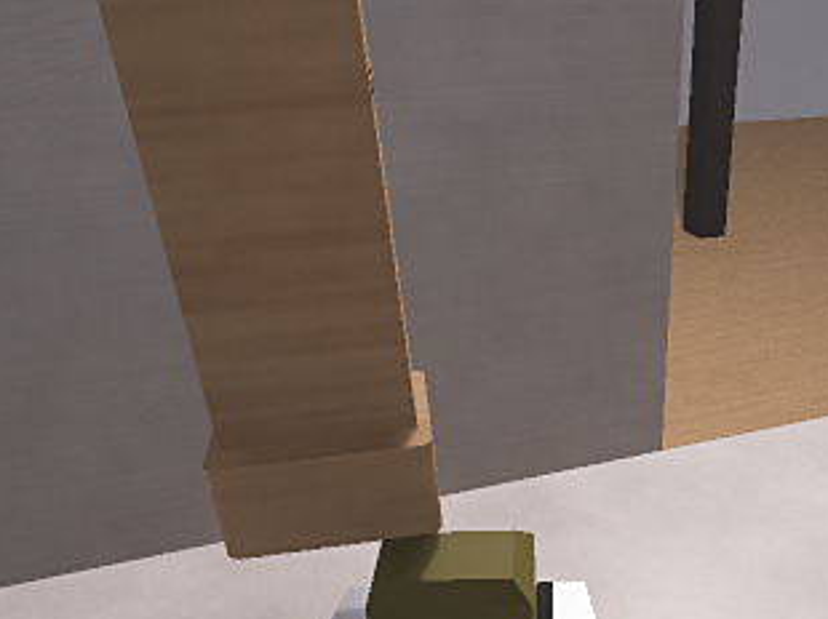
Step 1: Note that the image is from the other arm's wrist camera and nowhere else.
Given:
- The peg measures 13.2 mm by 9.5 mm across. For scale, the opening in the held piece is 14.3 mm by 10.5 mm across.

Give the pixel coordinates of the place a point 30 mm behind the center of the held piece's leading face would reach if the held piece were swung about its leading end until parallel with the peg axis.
(277, 159)

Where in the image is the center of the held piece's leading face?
(339, 503)

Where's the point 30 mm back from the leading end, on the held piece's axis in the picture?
(270, 156)

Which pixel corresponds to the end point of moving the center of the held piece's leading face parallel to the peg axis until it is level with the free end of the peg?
(340, 507)

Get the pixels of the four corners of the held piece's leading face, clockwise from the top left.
(245, 475), (434, 452), (444, 534), (227, 563)

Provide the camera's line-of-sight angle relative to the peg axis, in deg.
51.8 degrees

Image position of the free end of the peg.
(452, 554)

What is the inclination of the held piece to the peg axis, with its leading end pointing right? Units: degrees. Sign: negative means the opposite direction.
+1.0

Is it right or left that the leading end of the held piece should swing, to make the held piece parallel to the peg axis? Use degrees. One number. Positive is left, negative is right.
+1.0

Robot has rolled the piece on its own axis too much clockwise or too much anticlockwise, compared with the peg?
anticlockwise

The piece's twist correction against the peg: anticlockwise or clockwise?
The twist correction is clockwise.

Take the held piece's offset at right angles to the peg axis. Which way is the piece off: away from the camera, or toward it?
away

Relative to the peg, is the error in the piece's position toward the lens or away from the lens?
Away from the lens

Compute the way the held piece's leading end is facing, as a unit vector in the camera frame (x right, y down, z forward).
[0.03, 0.85, 0.53]

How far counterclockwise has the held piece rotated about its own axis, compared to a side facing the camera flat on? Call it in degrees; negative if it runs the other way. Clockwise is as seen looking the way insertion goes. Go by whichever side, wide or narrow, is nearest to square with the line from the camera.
-7.3

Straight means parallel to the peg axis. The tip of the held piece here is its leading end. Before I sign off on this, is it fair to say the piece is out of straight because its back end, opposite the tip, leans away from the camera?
Yes

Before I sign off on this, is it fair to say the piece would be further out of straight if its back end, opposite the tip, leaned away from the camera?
Yes
